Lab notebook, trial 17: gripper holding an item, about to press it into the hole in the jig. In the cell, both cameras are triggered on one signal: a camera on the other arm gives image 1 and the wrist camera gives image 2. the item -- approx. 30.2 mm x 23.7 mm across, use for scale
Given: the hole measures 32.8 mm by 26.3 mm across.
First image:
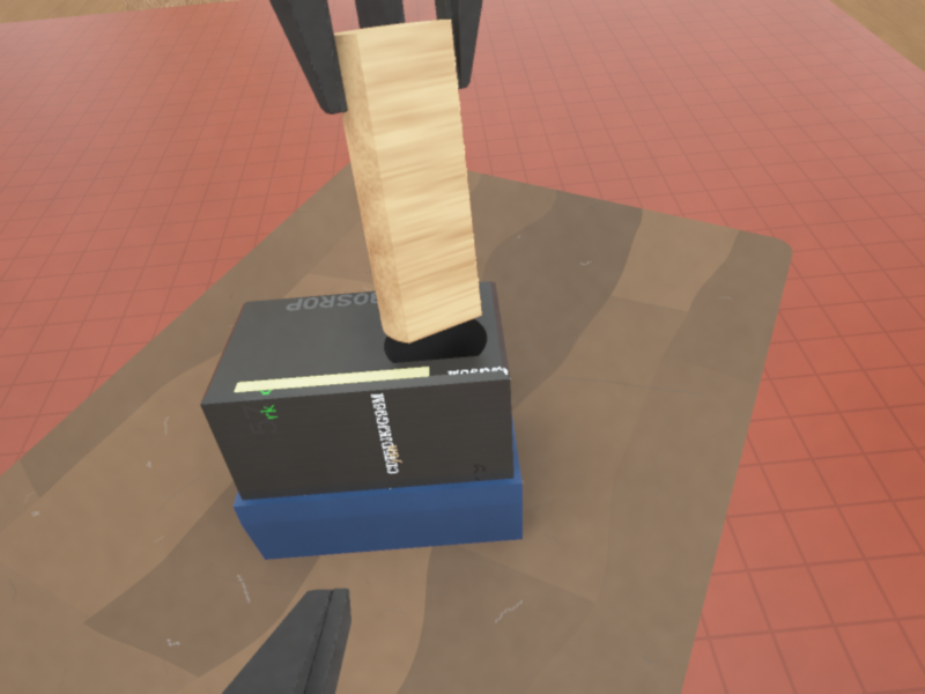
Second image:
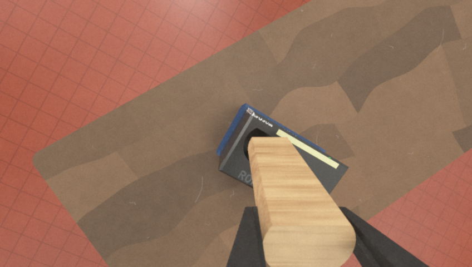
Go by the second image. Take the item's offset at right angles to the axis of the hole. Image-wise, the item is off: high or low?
High
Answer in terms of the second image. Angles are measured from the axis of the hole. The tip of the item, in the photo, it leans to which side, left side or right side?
right
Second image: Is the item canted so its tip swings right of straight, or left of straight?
Right
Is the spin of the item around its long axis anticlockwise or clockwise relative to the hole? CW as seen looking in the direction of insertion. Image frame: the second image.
anticlockwise
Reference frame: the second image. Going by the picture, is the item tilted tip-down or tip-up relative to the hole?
tip-up
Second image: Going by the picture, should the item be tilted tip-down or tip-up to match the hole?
tip-down
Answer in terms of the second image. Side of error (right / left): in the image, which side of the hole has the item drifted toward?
Right
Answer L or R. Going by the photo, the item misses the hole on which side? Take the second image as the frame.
R
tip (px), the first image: [432, 318]
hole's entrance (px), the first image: [435, 340]
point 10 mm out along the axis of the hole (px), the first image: [432, 314]
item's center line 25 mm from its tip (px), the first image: [420, 240]
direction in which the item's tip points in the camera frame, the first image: [0.11, 0.87, 0.49]
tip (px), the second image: [268, 148]
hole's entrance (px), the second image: [264, 147]
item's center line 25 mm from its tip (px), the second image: [275, 165]
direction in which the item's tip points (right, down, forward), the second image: [0.00, -0.33, 0.94]
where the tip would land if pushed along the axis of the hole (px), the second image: [266, 144]
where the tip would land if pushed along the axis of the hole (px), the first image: [435, 344]
